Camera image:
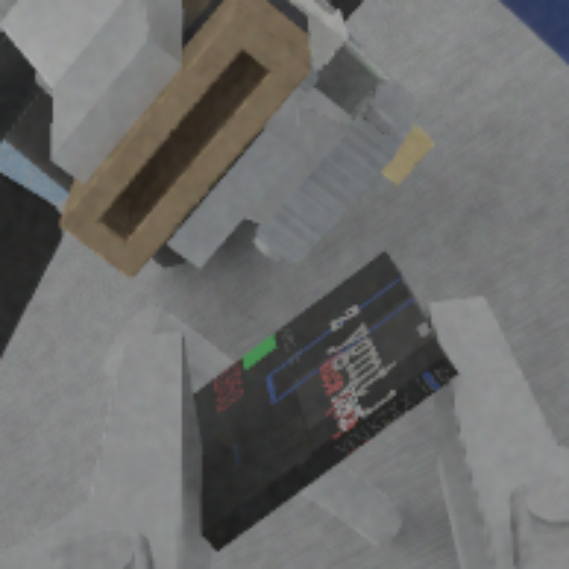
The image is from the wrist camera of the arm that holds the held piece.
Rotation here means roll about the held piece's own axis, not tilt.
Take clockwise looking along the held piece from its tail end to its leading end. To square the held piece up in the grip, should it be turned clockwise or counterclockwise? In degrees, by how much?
Clockwise, 30°
